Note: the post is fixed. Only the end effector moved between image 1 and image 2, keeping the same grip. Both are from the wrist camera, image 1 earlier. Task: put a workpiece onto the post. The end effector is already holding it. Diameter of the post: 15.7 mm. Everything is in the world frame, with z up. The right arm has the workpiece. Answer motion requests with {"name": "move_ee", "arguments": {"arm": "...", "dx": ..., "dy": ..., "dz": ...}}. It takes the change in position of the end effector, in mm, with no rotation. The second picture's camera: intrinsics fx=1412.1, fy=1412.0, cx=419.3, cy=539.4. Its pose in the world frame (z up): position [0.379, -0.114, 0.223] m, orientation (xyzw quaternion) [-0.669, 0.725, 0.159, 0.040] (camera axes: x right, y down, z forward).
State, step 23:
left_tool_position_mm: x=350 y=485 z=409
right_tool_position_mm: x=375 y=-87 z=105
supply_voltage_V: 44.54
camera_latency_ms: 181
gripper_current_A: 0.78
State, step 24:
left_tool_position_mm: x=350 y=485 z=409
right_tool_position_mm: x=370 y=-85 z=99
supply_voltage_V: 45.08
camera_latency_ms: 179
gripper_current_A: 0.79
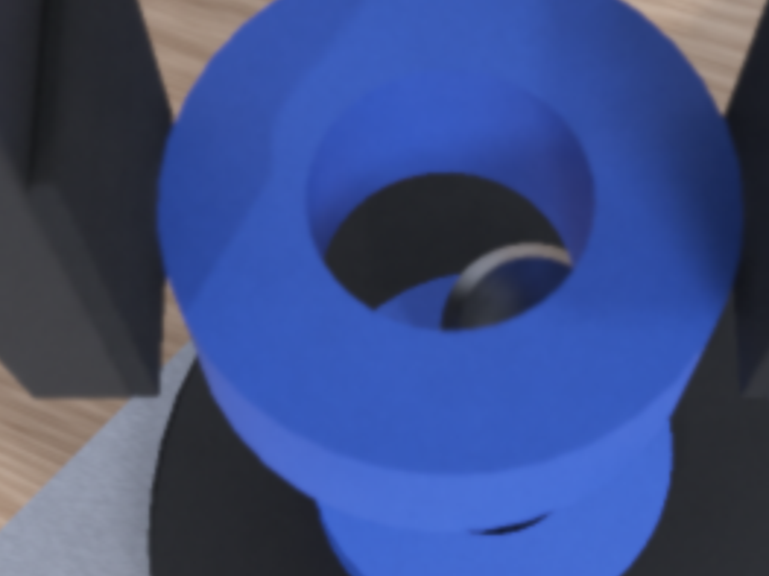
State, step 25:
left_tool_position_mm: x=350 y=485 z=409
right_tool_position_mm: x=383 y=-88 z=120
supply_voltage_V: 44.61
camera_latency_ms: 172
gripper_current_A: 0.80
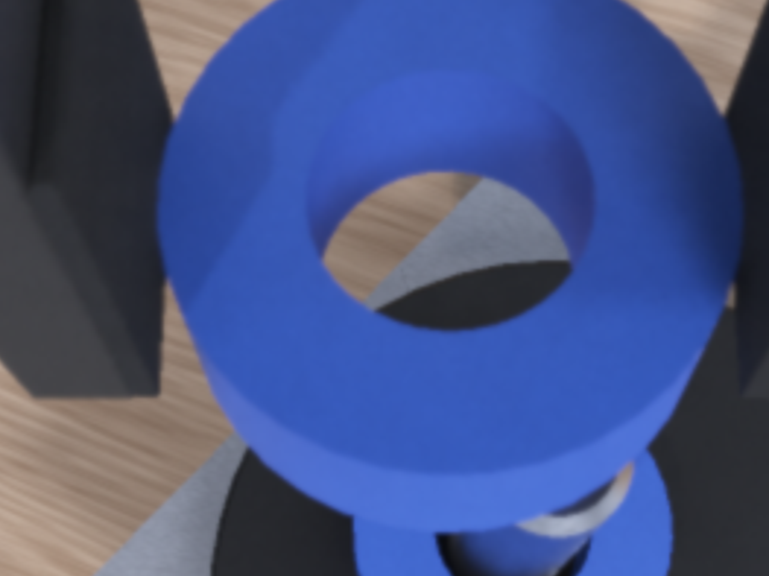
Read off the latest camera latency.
172 ms

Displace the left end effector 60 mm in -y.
{"name": "move_ee", "arguments": {"arm": "left", "dx": 0, "dy": -60, "dz": 0}}
